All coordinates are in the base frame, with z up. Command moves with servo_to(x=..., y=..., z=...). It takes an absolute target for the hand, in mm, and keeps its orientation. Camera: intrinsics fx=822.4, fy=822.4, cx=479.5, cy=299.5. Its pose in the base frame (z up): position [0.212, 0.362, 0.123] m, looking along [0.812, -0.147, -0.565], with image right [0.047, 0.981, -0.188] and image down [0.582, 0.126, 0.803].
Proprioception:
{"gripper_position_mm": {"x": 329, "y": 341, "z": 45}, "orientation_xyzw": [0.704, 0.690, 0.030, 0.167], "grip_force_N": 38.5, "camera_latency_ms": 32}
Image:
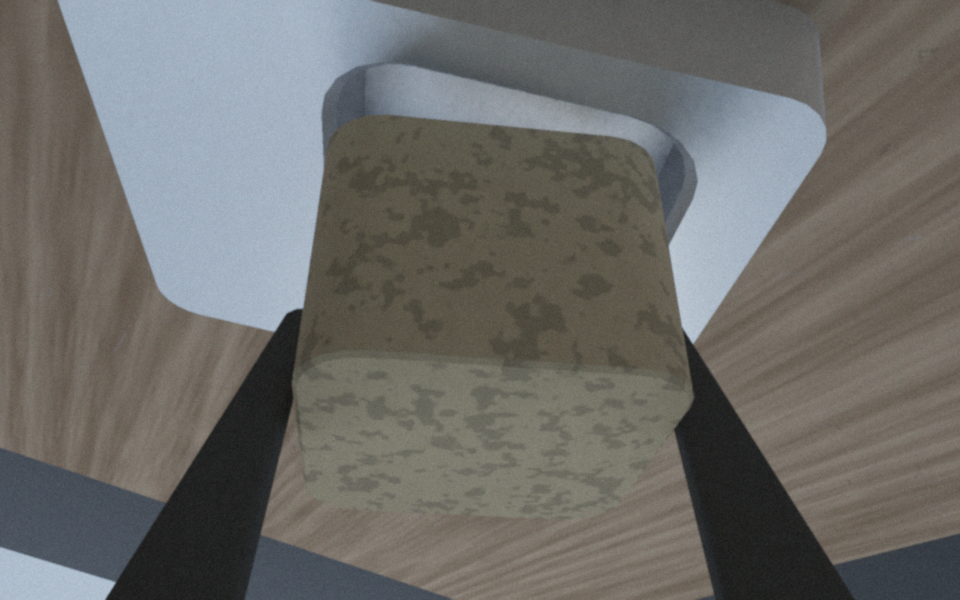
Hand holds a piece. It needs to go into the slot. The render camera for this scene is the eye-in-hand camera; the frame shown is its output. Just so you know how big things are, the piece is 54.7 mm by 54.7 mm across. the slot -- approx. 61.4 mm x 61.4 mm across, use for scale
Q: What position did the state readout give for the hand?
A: {"x": 329, "y": 341, "z": 45}
